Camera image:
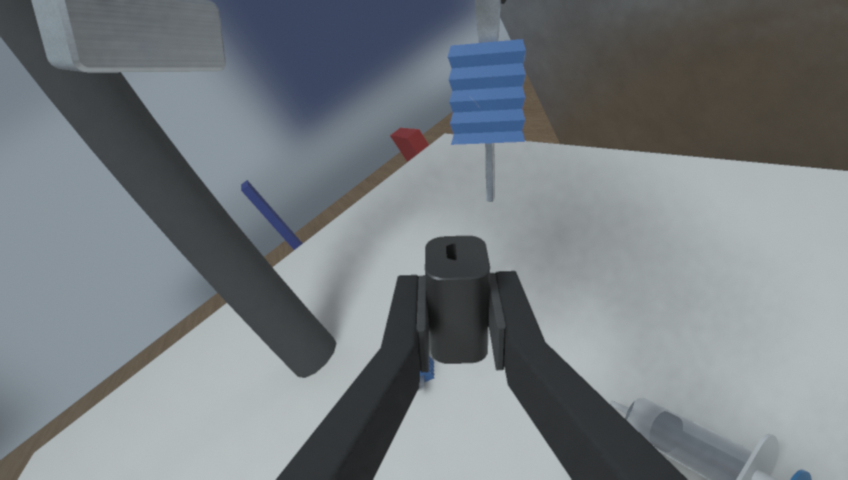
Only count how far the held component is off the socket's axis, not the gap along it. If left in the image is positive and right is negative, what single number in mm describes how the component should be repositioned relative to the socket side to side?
+10 mm

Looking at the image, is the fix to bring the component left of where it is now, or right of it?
The fix is to bring it left.

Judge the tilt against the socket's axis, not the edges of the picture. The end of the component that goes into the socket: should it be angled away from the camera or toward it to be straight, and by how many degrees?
Away from the camera, 17°

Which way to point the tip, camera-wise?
Away from the camera.

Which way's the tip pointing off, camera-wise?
Toward the camera.
